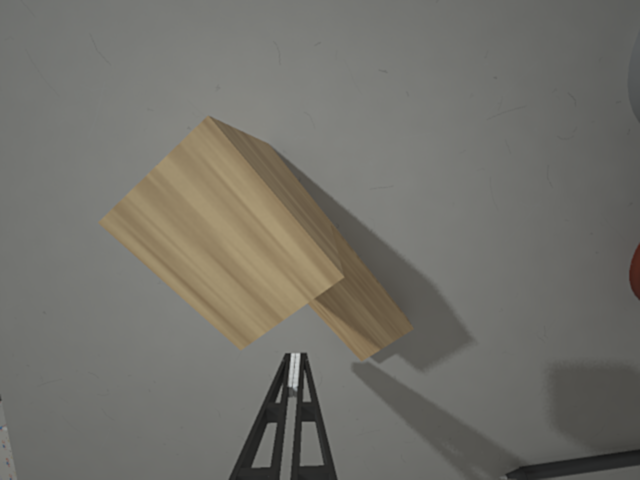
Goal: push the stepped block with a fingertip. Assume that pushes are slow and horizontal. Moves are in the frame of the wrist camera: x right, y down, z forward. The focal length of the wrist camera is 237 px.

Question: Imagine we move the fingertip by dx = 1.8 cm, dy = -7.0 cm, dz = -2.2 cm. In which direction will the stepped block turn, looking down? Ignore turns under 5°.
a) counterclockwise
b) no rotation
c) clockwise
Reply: a
